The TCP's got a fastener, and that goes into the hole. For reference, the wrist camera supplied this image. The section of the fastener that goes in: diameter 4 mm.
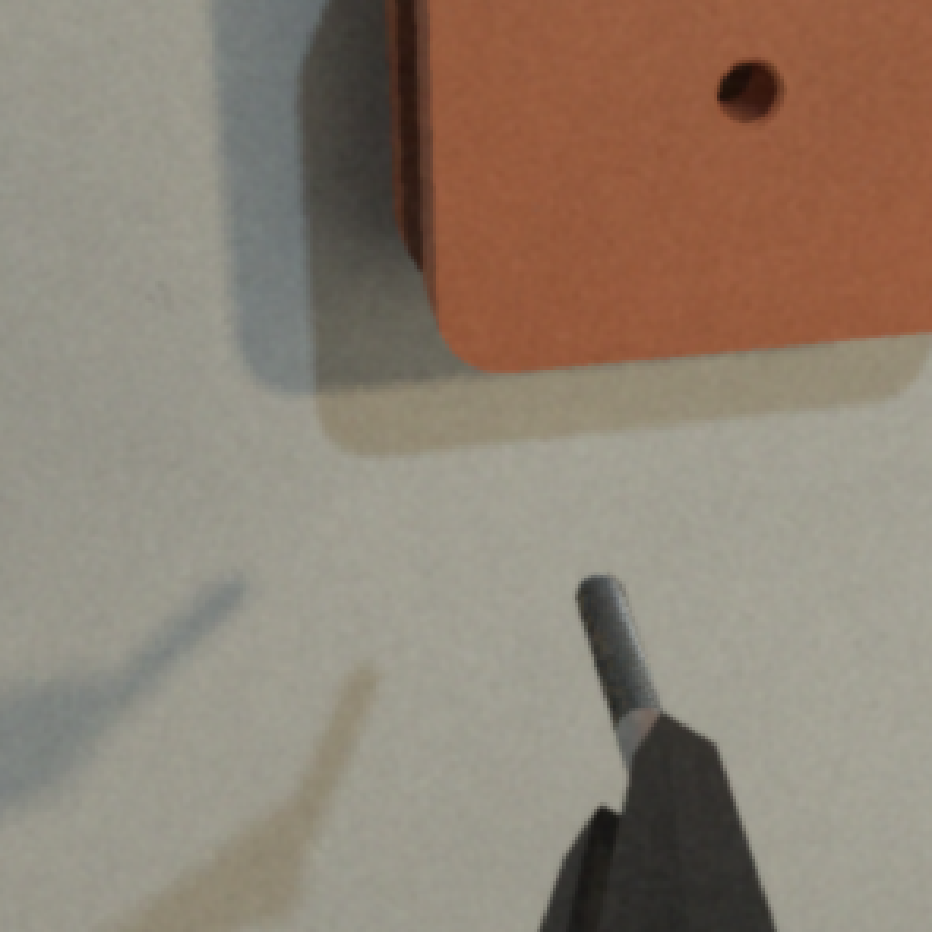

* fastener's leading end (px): (598, 591)
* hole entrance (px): (749, 94)
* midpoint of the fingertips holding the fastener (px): (642, 787)
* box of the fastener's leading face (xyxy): [574, 571, 623, 611]
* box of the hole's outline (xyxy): [719, 64, 778, 124]
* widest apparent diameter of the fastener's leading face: 50 px
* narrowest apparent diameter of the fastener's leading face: 39 px
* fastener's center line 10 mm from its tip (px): (623, 670)
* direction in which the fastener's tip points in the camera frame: [-0.26, -0.46, 0.85]
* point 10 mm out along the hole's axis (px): (789, 128)
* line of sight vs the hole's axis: 25°
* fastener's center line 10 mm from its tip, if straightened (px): (631, 661)
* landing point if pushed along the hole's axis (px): (547, 479)
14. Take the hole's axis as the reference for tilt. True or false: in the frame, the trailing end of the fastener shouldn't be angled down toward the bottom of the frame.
True
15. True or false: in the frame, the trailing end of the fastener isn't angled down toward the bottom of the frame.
False
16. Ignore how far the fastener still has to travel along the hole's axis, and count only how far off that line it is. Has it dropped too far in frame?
Yes
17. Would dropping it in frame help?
No
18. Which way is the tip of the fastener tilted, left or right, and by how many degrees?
Right, 3 degrees
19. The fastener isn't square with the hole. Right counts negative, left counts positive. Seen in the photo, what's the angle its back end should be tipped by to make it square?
-3°
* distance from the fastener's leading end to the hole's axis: 39.3 mm
